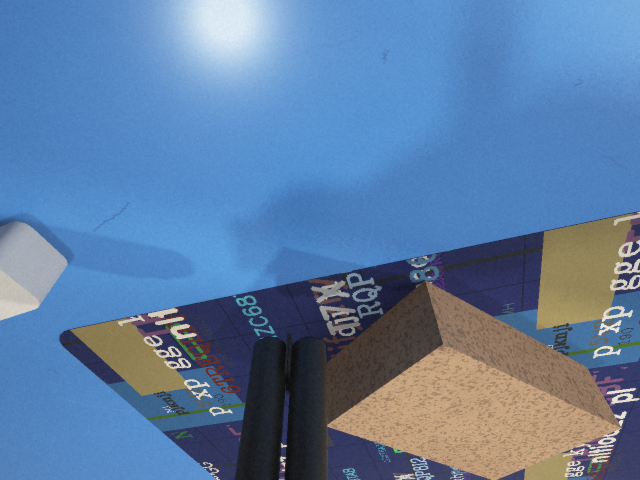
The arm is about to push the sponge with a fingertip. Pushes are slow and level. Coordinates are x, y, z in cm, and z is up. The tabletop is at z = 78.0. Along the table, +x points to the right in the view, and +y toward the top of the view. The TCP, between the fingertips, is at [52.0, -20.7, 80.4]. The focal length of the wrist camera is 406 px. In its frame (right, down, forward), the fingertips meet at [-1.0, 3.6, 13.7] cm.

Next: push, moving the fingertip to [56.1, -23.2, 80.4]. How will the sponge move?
It slides along with almost no turn.

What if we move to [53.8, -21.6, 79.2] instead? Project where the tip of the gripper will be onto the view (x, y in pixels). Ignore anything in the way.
[342, 331]

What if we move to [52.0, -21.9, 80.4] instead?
[291, 364]
